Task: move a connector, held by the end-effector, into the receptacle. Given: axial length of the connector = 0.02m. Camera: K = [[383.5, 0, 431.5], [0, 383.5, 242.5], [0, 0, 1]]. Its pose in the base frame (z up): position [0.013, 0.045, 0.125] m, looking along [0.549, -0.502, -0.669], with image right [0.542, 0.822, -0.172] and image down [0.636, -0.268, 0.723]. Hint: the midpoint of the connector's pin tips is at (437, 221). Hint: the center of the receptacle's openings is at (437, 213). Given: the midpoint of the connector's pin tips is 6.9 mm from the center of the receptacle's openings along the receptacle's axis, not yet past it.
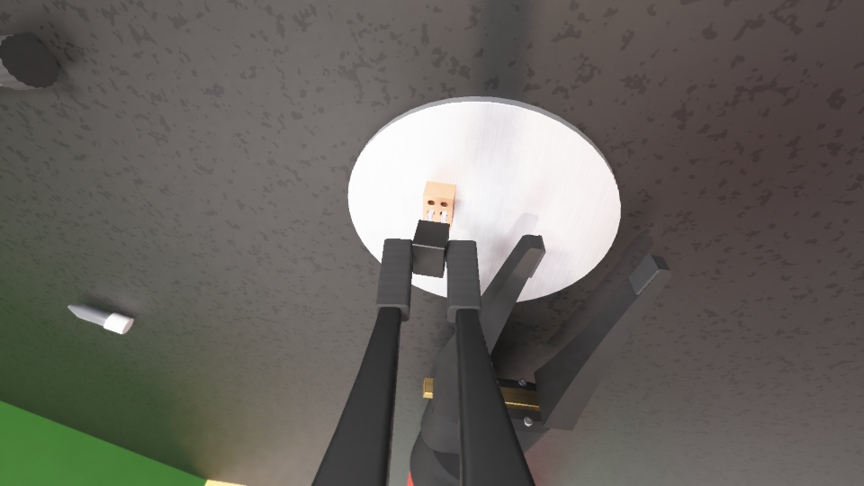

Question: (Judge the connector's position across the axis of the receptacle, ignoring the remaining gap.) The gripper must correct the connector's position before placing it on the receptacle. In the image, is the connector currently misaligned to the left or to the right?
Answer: To the right
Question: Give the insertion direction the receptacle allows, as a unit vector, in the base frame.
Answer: [0.00, 0.00, -1.00]
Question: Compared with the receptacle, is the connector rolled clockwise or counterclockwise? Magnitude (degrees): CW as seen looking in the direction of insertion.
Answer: 0.0°
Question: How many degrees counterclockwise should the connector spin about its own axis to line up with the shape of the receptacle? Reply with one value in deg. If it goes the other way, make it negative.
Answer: 0.0
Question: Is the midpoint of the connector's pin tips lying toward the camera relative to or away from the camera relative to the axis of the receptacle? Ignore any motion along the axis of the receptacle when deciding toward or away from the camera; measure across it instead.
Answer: toward
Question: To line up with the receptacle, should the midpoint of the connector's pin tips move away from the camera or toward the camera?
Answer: away
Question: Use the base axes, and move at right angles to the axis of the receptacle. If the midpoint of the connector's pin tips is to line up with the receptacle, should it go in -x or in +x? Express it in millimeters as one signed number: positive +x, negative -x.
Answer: 1
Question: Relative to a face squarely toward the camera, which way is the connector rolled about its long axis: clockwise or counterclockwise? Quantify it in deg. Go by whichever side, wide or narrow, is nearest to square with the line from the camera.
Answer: counterclockwise, 7.7°
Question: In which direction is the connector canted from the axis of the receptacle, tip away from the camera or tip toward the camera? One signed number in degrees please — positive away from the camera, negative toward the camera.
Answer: 0.0
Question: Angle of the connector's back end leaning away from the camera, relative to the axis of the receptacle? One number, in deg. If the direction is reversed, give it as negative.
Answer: 0.0
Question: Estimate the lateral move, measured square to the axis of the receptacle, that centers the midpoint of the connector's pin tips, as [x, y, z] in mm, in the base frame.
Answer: [1.1, -2.2, 0.0]
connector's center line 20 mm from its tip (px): (428, 261)
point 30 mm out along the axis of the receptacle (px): (423, 271)
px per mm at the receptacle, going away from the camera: 1.8
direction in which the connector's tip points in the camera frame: [0.17, -0.72, 0.67]
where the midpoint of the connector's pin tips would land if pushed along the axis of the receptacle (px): (440, 209)
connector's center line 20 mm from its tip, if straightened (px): (428, 261)
